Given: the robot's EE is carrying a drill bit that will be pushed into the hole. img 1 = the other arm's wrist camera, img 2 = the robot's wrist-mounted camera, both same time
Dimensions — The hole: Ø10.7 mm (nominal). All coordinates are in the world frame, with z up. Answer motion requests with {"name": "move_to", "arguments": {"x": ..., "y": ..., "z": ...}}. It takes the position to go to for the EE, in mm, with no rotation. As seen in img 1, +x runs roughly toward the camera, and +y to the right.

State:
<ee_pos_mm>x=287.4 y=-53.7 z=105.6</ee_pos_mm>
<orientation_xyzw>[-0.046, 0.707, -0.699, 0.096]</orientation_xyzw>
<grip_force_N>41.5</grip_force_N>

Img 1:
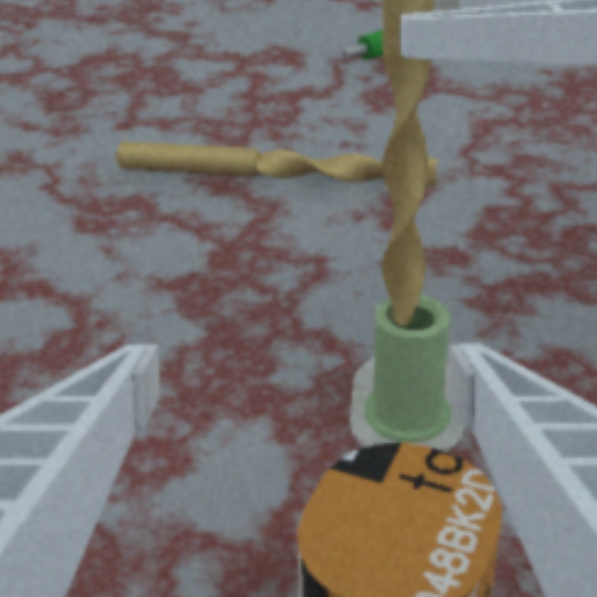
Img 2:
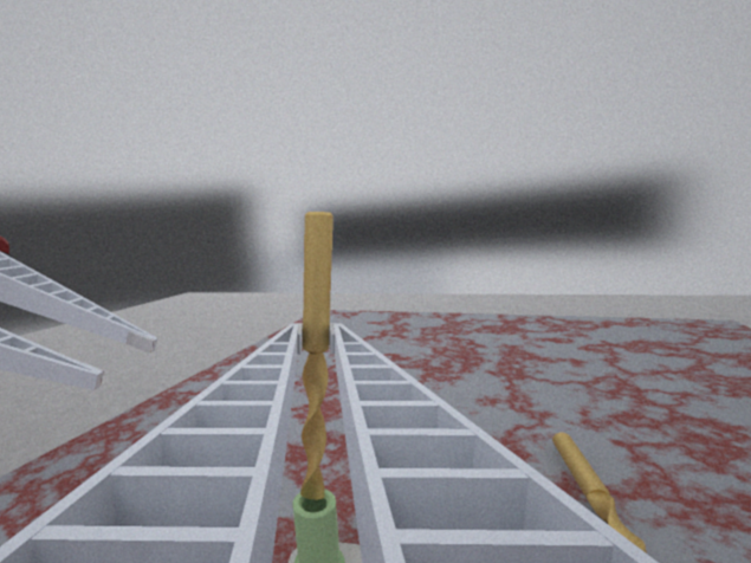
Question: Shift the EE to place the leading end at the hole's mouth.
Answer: {"name": "move_to", "arguments": {"x": 286.2, "y": -51.2, "z": 104.9}}
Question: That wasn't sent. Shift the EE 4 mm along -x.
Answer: {"name": "move_to", "arguments": {"x": 283.4, "y": -53.7, "z": 105.6}}
